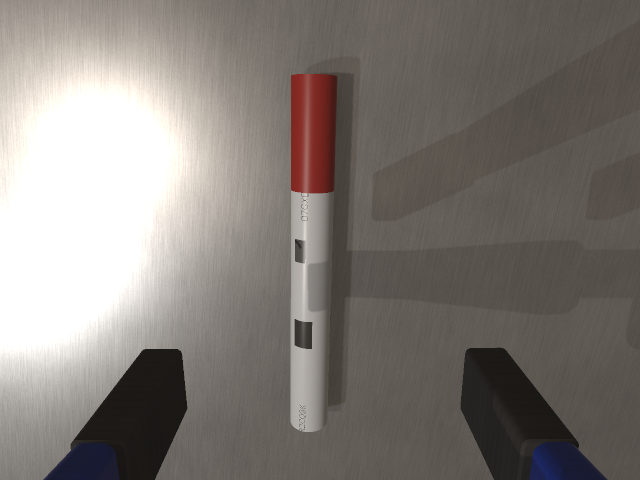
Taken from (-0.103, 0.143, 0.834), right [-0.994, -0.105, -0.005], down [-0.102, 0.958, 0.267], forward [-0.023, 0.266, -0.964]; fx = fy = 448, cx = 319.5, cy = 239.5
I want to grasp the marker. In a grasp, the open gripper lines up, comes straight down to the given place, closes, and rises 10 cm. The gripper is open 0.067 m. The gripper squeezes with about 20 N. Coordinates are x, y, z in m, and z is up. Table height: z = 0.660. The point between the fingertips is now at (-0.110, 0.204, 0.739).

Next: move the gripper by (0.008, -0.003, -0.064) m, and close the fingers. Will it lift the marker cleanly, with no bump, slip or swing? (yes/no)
no

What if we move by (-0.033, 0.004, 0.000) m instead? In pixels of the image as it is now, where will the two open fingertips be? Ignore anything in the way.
(320, 408) and (592, 407)

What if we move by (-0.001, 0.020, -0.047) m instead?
(225, 354) and (413, 353)
